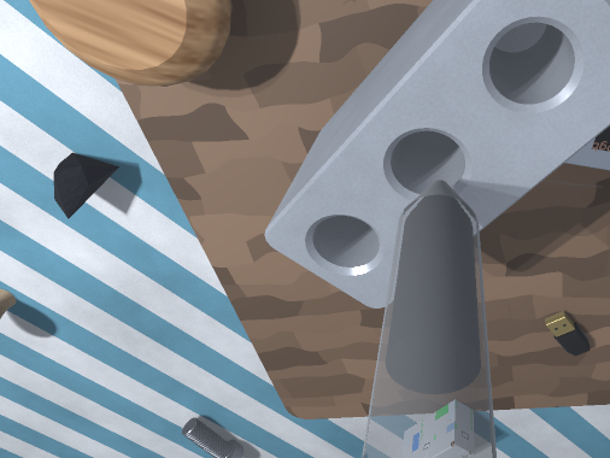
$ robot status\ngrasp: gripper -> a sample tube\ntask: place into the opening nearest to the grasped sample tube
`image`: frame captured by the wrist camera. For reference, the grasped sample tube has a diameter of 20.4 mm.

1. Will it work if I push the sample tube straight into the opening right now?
Not yet. Shift the sample tube 4.1 mm left and 3.5 mm closer to the camera. Then slide it straight in.
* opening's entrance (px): [427, 167]
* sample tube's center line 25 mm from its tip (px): [437, 245]
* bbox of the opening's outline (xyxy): [389, 134, 465, 198]
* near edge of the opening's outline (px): [430, 134]
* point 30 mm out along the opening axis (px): [420, 234]
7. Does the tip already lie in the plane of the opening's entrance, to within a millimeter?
no
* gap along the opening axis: 4.4 mm
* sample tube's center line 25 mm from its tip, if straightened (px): [436, 245]
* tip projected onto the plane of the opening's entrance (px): [440, 179]
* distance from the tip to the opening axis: 5.4 mm
